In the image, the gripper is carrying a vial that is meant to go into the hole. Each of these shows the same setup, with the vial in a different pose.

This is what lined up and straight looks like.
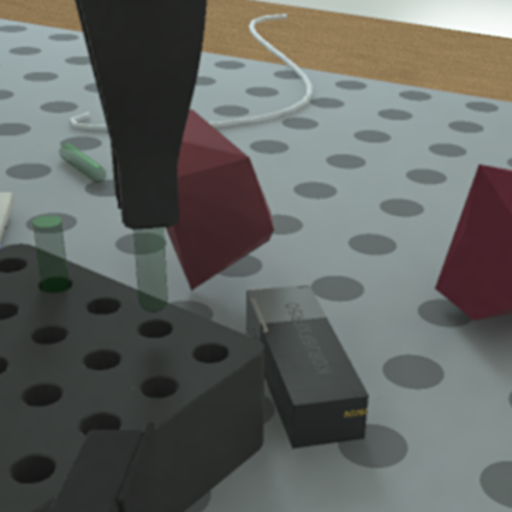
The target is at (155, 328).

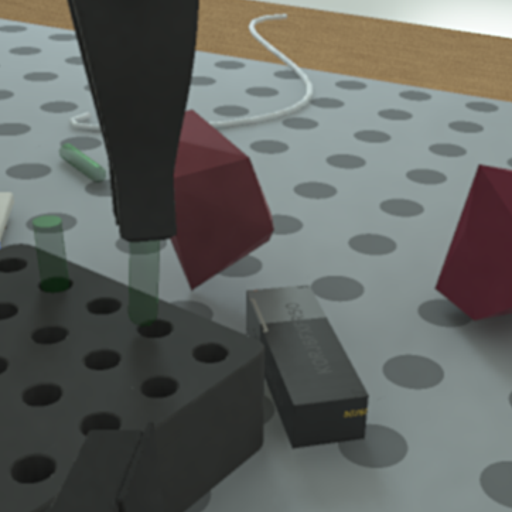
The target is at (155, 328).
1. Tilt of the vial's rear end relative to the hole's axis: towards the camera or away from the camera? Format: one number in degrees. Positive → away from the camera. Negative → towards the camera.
1
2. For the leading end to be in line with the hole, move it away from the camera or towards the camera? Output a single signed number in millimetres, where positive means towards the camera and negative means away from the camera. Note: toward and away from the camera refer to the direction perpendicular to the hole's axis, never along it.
-0.4
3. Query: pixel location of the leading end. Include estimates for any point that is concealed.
(142, 324)
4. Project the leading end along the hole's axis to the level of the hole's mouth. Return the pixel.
(143, 329)

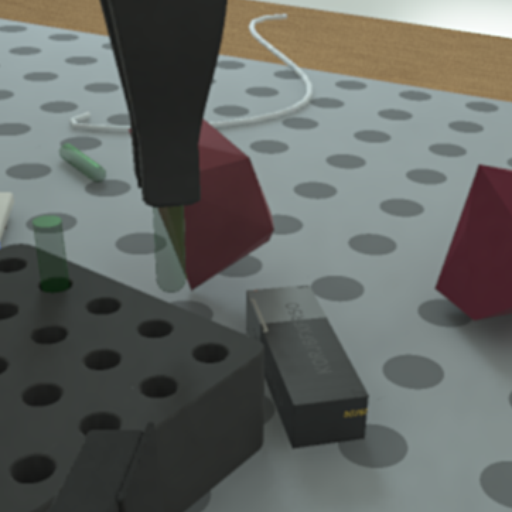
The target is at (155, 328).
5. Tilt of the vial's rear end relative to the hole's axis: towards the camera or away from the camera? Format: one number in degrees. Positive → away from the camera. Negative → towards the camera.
0
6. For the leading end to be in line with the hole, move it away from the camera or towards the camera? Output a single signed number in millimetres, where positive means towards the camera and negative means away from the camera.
0.4
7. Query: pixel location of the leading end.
(171, 290)
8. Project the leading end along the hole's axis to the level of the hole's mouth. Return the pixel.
(173, 326)

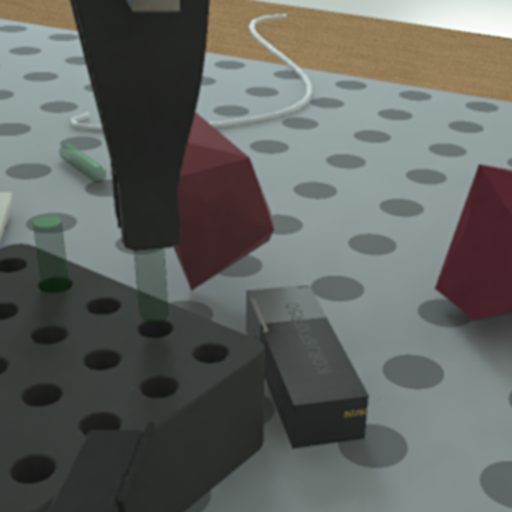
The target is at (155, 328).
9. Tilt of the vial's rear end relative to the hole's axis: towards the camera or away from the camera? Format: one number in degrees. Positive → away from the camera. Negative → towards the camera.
-7
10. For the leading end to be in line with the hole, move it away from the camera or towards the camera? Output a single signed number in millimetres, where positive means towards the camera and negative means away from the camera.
-0.1
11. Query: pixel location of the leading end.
(154, 321)
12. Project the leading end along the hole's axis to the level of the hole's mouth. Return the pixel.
(155, 328)

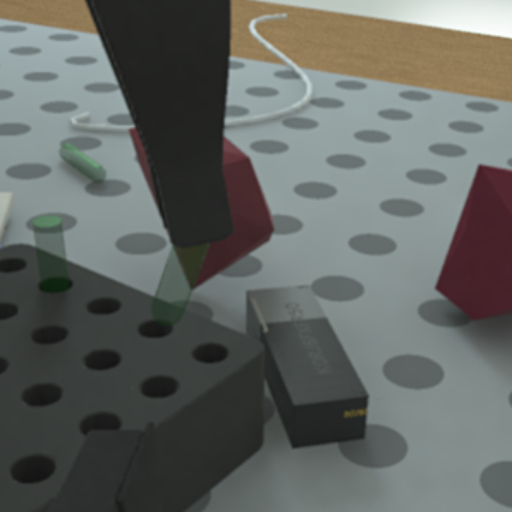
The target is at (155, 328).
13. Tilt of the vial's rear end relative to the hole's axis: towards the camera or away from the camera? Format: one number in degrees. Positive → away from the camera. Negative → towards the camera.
-10
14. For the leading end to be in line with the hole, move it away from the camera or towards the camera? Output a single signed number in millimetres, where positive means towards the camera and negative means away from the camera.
-25.7
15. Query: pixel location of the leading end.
(163, 320)
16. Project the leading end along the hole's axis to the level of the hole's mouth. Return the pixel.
(166, 374)

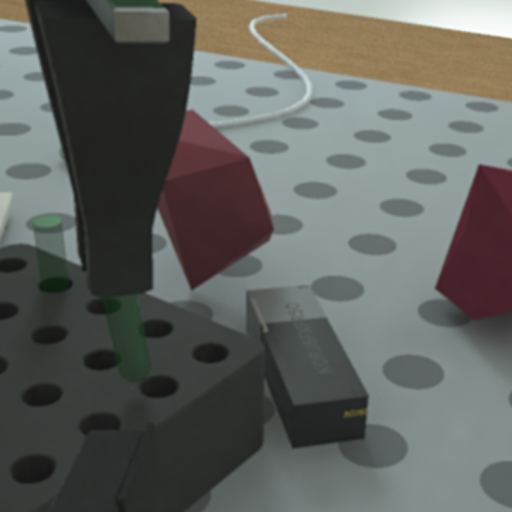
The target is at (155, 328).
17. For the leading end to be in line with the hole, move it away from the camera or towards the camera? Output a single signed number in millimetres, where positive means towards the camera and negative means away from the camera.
-31.5
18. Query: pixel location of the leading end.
(137, 378)
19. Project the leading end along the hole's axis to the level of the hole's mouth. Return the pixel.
(138, 388)

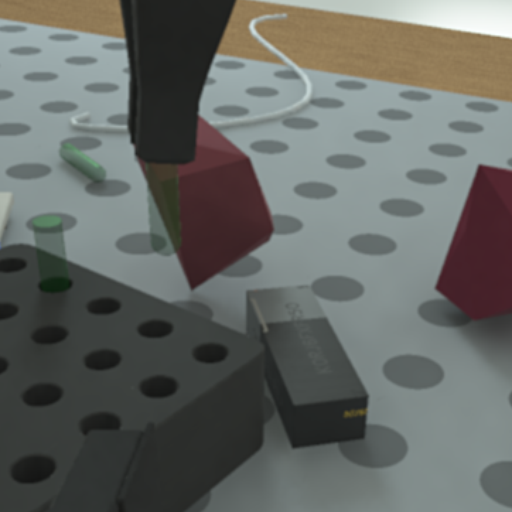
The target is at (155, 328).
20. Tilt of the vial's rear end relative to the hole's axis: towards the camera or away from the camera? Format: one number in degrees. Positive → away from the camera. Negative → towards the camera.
0
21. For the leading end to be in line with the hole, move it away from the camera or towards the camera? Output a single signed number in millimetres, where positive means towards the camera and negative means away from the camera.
2.4
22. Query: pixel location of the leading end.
(166, 254)
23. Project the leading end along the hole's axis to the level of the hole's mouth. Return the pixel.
(170, 323)

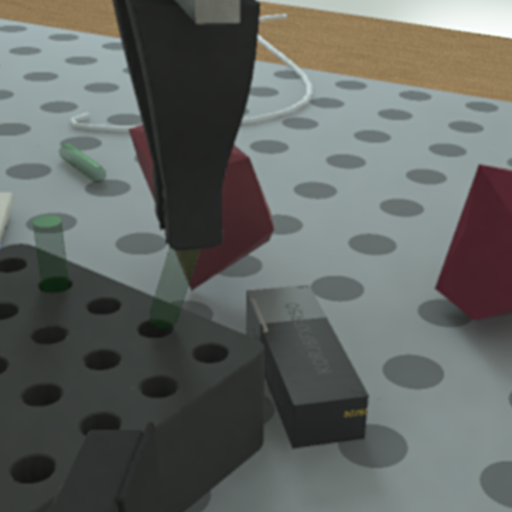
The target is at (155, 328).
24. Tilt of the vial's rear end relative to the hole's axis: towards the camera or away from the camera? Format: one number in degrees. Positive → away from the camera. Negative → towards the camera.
3
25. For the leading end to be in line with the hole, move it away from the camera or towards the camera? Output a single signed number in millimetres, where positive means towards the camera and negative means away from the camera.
0.1
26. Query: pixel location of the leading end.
(160, 326)
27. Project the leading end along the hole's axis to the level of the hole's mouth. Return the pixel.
(160, 328)
